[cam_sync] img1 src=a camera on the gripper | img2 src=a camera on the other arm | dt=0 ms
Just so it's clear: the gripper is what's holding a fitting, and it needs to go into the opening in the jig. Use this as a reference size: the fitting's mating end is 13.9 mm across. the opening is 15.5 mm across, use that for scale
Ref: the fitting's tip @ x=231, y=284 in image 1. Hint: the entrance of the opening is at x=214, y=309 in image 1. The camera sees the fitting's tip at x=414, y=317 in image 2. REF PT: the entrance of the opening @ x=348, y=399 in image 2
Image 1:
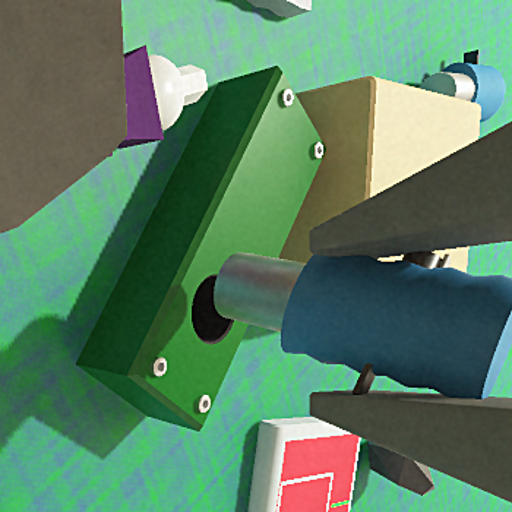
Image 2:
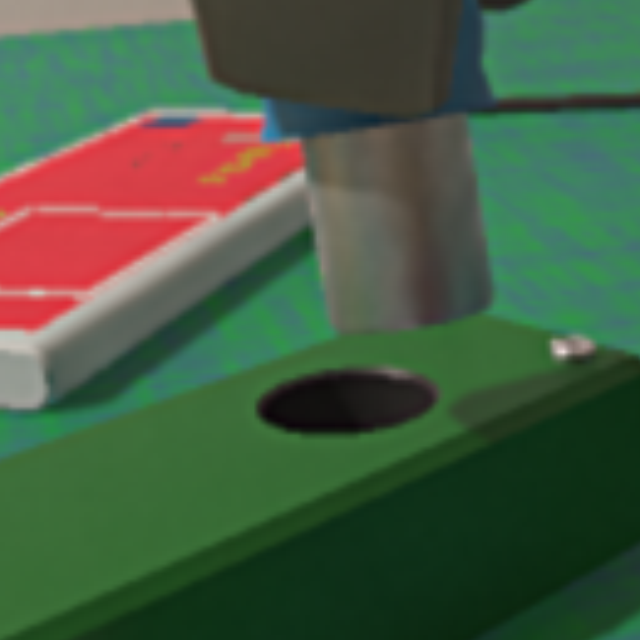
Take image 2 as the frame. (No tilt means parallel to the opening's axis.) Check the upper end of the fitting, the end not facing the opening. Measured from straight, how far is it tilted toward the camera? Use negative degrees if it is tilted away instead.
-11°
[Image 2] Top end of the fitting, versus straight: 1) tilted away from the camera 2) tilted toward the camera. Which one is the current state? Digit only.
1
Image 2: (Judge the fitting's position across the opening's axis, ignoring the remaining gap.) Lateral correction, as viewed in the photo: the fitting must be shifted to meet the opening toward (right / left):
Left
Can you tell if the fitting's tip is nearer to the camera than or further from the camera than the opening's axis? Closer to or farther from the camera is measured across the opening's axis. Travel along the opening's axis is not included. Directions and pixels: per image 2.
nearer
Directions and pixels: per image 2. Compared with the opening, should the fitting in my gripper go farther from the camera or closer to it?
It should go farther from the camera.
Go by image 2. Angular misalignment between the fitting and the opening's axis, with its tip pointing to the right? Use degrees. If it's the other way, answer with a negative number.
+5
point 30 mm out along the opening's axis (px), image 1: x=341, y=320
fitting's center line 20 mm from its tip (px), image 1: x=326, y=305
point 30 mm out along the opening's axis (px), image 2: x=322, y=67
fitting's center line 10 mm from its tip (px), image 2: x=395, y=198
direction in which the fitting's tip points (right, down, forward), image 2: [0.15, 0.98, 0.11]
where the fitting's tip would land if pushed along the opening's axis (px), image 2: x=421, y=429
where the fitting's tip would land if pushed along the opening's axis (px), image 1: x=193, y=283
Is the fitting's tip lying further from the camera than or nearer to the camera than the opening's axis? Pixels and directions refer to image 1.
nearer
